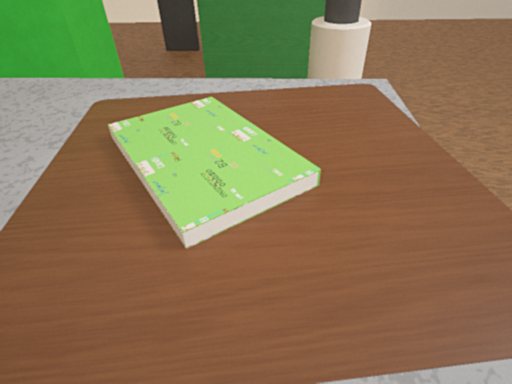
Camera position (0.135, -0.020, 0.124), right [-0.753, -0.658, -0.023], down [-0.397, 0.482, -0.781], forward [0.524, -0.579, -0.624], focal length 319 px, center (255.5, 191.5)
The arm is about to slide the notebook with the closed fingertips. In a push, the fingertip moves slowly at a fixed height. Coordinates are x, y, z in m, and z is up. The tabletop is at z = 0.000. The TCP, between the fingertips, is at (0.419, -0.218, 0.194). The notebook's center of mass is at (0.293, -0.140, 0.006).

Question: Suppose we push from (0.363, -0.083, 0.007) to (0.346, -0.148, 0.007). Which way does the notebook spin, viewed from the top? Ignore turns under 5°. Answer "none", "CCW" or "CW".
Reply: CW
